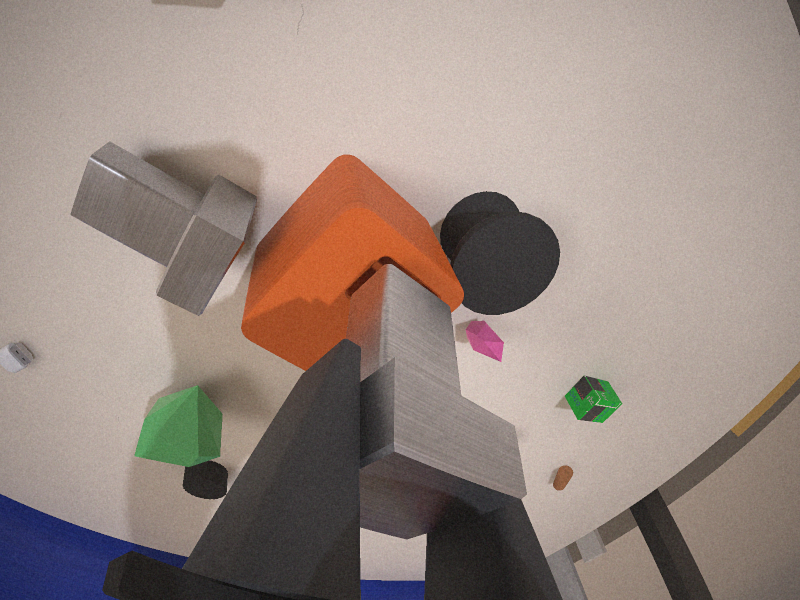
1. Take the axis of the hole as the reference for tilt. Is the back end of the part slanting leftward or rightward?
It slants leftward.
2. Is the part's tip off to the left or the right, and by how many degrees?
The right, 11°
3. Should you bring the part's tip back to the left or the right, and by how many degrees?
The left, 11°
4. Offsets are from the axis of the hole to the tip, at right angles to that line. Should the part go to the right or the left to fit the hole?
It should go to the left.
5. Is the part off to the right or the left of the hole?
It's off to the right.
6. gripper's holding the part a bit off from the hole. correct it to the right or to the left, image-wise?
to the left
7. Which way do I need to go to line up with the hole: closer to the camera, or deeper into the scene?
Deeper into the scene.
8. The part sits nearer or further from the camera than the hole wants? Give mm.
Nearer, 4.3 mm.
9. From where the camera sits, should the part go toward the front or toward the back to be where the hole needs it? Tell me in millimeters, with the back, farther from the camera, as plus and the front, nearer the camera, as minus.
+4.3 mm
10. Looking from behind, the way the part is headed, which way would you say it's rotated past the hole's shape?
Counterclockwise.
